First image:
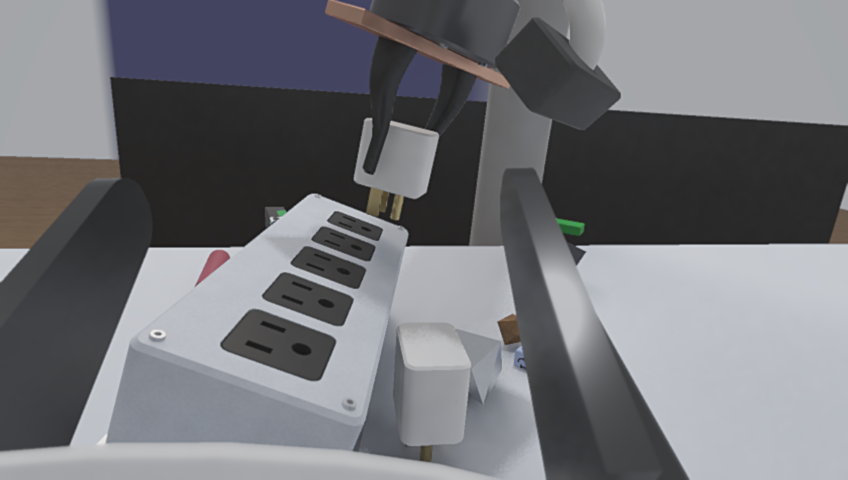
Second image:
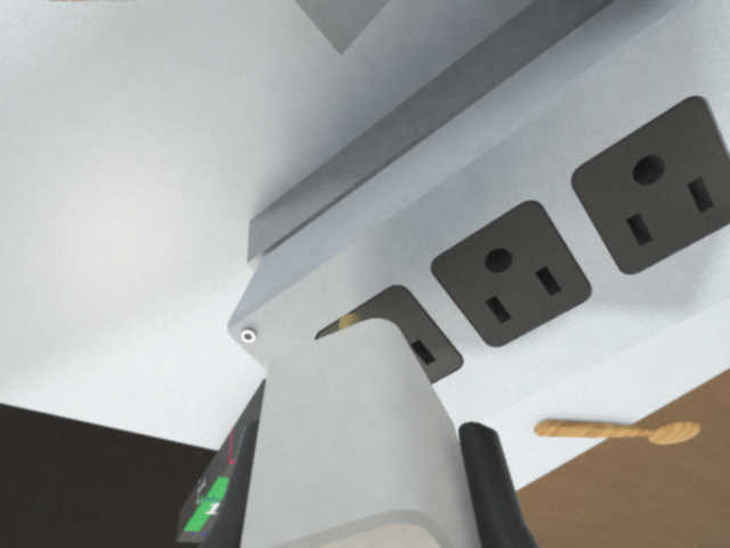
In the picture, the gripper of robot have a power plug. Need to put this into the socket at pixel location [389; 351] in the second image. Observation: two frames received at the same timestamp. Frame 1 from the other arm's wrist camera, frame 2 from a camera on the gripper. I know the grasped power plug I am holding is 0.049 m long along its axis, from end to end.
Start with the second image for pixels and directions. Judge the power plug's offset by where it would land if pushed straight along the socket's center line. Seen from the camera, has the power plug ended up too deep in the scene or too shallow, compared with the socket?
Too shallow
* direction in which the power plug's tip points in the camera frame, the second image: [-0.06, -0.56, 0.82]
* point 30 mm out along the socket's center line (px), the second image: (392, 447)
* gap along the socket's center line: 11.3 mm
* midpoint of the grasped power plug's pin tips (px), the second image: (362, 339)
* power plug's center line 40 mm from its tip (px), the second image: (378, 529)
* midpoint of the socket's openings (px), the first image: (356, 225)
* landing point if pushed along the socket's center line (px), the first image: (377, 234)

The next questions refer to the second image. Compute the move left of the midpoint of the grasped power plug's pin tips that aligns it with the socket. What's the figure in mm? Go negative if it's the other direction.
-6.3
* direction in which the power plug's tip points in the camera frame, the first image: [-0.22, 0.93, 0.29]

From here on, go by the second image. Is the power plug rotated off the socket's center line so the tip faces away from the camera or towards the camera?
towards

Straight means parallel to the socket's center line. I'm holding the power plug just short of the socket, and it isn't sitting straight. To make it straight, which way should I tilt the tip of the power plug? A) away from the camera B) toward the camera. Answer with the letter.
A
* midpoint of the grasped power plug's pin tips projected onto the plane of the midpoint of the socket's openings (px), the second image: (364, 311)
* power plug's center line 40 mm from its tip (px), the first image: (399, 143)

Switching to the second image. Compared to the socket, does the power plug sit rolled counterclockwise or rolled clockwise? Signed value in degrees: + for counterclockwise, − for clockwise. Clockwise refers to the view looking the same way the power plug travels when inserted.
-12
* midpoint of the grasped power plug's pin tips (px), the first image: (384, 215)

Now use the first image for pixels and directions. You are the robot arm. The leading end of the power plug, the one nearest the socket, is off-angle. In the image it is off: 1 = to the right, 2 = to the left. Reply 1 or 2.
1

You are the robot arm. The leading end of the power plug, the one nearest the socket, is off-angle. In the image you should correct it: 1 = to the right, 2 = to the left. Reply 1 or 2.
2
